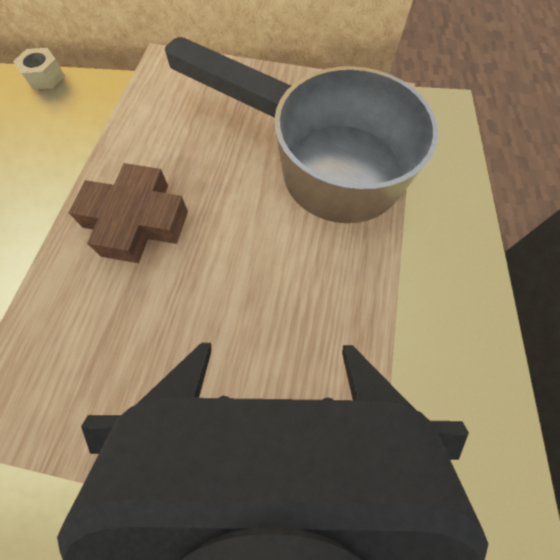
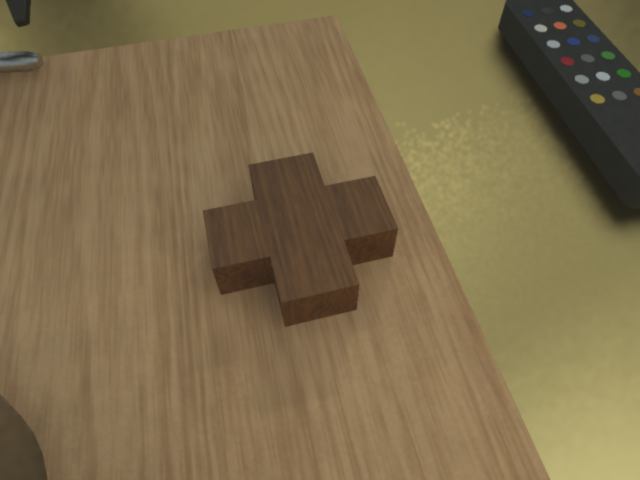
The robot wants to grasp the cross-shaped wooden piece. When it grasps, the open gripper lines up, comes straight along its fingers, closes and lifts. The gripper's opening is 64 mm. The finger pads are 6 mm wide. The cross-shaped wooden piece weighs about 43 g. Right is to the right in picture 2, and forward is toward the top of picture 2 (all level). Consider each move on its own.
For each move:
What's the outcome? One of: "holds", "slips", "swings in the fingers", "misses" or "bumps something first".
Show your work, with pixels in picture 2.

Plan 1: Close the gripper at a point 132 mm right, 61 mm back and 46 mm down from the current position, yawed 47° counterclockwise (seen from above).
Open fingertips: [226, 294] and [288, 174]
Their height above the table: 19 mm
Way in: a finger hits the cross-shaped wooden piece at [279, 162].
Answer: bumps something first

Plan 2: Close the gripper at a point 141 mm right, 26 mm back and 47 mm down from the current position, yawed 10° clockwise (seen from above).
Open fingertips: [213, 182] and [352, 156]
Their height above the table: 17 mm
Way in: clear.
The fingers overlap it by 5 mm from their tips.
Width at the pads: 29 mm
Once gripped, the pads press on it head-on.
Weight: about 43 g
Center of mass: [299, 233]
The pads can hold that.
Answer: holds
